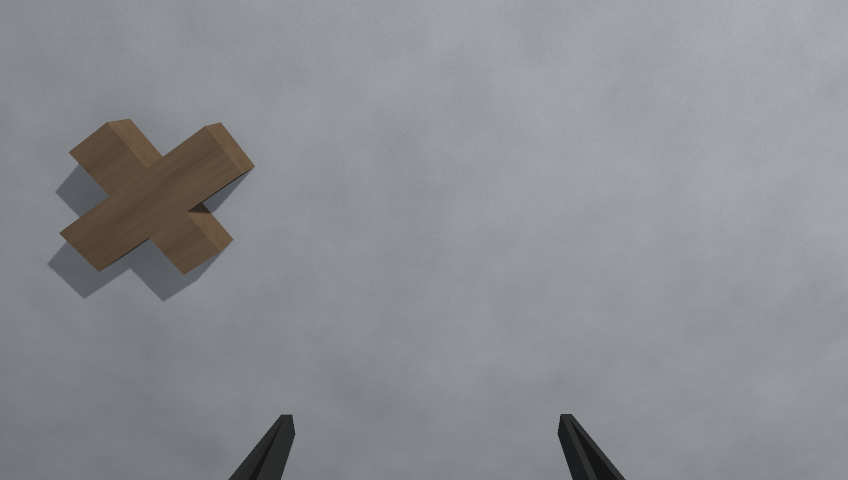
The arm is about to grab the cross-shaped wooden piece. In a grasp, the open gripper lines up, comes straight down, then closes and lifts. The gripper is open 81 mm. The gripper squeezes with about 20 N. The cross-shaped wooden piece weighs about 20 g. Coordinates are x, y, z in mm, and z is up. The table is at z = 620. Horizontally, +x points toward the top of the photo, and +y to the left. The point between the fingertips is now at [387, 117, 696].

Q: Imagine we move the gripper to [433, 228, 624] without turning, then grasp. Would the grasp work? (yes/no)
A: yes

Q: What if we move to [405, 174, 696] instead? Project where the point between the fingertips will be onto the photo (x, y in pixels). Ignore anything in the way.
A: [229, 376]

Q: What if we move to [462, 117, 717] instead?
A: [427, 213]
